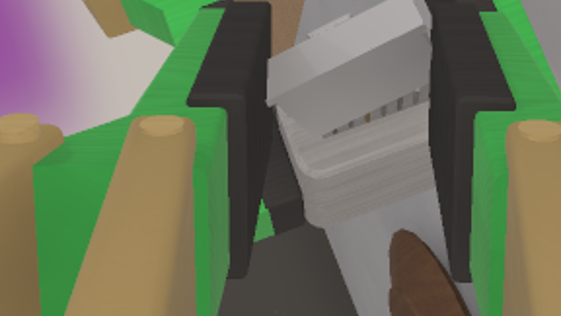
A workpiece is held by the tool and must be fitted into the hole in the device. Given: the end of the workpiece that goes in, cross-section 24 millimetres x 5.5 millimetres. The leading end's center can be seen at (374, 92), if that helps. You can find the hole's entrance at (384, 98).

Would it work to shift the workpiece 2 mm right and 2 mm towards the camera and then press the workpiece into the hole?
Not yet. That move goes the wrong way. Tilt the workpiece's tail end 17 degrees right, pivoting on its leading end. Shift the workpiece 2 mm right and 2 mm away from the camera. Then push it straight in.
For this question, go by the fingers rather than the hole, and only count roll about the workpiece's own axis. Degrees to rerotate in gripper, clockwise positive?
+22°
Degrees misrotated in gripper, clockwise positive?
-22°
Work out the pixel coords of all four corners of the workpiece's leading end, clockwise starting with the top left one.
(302, 110), (435, 45), (449, 74), (313, 140)
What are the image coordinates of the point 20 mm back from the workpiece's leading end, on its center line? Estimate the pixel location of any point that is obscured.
(337, 46)
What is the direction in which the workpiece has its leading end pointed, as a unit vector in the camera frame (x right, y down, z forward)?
[0.31, 0.46, 0.83]
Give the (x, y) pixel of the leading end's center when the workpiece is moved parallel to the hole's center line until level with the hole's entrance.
(373, 109)
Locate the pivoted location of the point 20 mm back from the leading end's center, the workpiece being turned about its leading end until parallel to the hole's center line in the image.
(377, 43)
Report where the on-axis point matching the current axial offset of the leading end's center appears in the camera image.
(386, 80)
